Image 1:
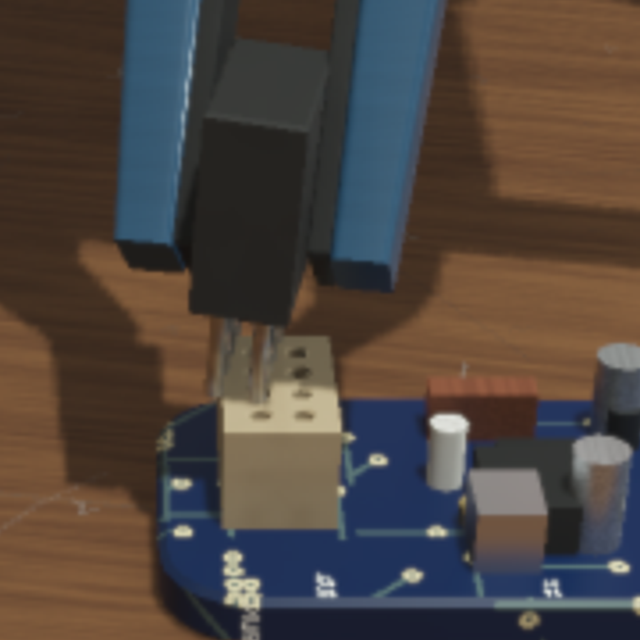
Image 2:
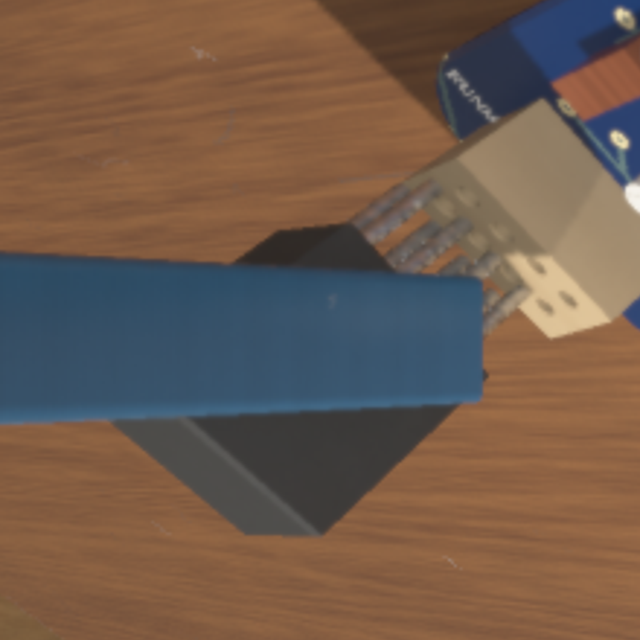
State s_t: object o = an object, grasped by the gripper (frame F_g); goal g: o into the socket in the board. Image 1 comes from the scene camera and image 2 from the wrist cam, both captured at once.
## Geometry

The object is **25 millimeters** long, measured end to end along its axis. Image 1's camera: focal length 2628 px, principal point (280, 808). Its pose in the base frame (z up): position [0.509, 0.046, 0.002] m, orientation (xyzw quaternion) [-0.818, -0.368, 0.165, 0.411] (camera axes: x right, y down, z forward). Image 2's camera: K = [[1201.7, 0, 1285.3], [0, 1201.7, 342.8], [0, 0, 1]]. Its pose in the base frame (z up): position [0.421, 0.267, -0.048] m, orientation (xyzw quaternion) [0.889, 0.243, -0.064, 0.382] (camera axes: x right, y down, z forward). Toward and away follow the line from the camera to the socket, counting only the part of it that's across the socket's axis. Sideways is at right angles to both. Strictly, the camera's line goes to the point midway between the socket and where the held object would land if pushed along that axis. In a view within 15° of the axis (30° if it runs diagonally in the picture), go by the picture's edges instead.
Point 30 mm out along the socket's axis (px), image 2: (149, 537)
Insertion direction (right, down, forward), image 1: [-0.03, 0.79, 0.61]
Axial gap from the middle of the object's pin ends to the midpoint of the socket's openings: 0.4 mm
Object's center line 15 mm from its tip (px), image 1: (259, 196)
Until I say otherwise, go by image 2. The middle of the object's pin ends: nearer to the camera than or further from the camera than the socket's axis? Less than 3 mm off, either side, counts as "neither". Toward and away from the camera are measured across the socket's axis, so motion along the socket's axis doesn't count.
neither
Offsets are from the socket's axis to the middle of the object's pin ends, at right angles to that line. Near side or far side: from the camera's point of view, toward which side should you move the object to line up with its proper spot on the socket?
Near side
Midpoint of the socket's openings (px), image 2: (506, 254)
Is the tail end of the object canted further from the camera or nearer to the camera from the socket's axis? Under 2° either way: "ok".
Nearer
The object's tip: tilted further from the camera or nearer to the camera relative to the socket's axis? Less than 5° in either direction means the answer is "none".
none
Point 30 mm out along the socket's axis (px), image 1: (291, 23)
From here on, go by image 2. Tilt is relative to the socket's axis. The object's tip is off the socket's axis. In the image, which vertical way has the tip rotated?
Up
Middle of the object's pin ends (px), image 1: (244, 365)
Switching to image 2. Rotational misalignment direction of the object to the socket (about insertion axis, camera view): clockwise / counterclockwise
clockwise
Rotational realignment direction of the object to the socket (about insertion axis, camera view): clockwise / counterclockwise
counterclockwise
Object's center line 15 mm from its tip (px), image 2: (313, 367)
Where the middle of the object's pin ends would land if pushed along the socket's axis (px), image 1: (243, 369)
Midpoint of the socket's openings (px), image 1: (278, 382)
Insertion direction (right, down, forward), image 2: [0.30, -0.65, 0.70]
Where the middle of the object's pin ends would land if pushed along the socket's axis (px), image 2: (468, 239)
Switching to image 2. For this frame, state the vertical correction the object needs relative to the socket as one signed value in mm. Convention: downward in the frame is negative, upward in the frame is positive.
-2.6 mm
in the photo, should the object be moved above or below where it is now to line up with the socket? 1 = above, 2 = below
2
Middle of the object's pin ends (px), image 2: (464, 242)
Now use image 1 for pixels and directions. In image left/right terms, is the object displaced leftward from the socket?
Yes
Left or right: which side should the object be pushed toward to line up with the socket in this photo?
right
